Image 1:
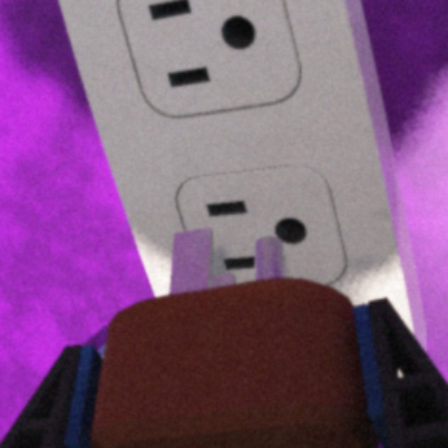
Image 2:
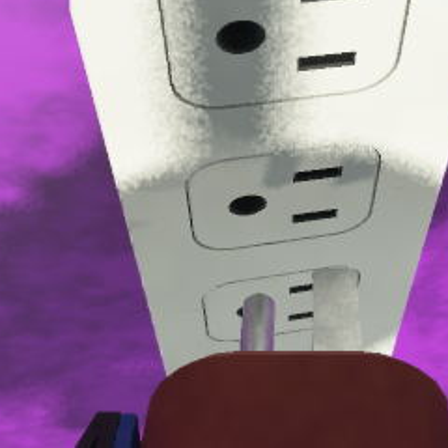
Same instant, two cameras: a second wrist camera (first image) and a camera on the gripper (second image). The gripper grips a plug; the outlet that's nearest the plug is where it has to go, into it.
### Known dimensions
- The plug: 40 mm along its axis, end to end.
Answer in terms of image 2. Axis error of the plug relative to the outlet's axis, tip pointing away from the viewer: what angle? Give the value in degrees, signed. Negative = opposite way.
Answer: 19
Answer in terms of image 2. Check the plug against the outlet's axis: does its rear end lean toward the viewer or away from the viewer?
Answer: Toward
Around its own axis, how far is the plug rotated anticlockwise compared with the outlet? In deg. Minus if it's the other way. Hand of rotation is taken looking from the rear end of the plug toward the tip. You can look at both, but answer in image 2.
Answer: 0
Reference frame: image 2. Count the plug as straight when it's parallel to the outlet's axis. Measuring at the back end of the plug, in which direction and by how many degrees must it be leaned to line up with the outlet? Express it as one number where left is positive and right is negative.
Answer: -8°
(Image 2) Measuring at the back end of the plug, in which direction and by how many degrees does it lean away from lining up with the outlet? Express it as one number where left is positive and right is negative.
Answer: +8°
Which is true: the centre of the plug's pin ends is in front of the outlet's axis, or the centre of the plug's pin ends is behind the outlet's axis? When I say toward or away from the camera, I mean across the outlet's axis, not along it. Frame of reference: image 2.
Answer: Behind
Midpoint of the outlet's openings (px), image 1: (260, 234)
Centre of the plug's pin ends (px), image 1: (234, 249)
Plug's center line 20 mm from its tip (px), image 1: (234, 347)
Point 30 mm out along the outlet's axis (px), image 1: (218, 334)
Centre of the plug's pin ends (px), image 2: (298, 302)
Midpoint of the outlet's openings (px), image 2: (284, 200)
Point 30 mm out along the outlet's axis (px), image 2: (318, 415)
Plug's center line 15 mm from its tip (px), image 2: (298, 400)
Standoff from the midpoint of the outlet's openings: 13.6 mm
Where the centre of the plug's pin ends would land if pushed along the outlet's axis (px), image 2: (285, 217)
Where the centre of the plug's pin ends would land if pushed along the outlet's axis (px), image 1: (252, 210)
